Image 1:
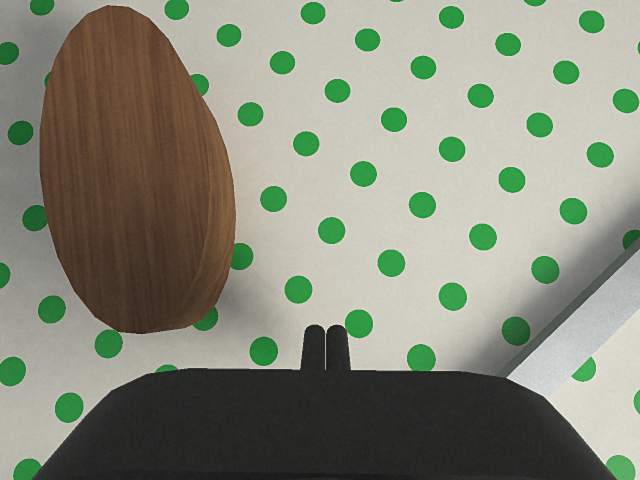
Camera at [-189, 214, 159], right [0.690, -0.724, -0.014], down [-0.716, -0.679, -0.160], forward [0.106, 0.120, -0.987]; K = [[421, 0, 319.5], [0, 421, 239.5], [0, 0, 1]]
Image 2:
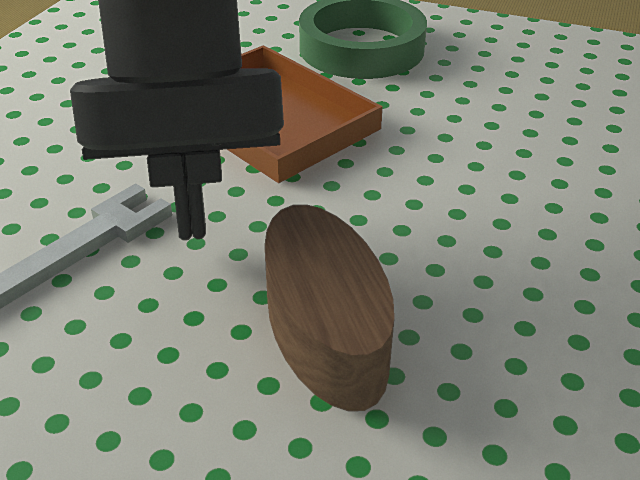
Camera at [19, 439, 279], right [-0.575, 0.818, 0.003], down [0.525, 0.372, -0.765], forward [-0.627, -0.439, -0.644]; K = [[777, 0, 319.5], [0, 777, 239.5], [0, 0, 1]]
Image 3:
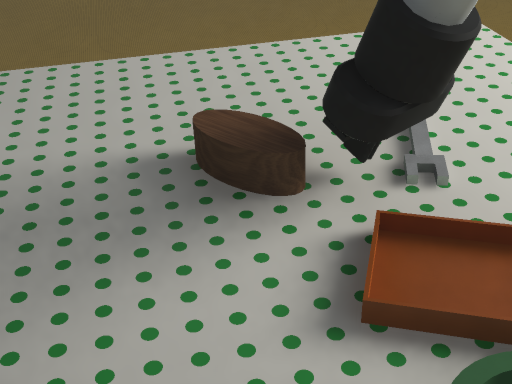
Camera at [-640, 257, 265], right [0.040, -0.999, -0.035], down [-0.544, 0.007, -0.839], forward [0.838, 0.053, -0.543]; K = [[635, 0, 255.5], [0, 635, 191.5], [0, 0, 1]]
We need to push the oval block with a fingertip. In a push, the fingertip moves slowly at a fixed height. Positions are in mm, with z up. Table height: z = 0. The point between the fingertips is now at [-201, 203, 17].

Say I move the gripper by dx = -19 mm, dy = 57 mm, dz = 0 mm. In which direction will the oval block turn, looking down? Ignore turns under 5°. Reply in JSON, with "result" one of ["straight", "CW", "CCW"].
{"result": "CW"}

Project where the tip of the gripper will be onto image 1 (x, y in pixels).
[165, 278]
